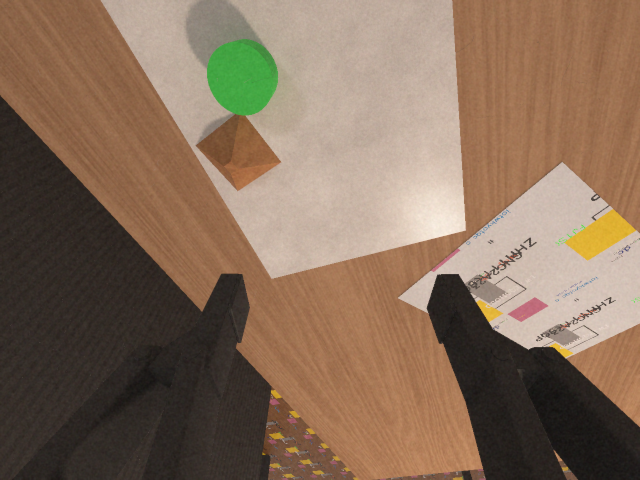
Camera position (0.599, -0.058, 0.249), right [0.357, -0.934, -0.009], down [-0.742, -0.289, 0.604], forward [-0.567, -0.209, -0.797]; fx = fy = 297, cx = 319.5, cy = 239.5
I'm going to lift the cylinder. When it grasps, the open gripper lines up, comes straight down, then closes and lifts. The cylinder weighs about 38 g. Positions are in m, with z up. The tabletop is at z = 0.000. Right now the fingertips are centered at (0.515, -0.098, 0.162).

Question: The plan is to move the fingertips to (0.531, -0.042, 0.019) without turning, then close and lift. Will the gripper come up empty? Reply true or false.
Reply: true

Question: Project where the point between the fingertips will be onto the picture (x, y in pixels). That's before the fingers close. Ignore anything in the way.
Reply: (269, 112)
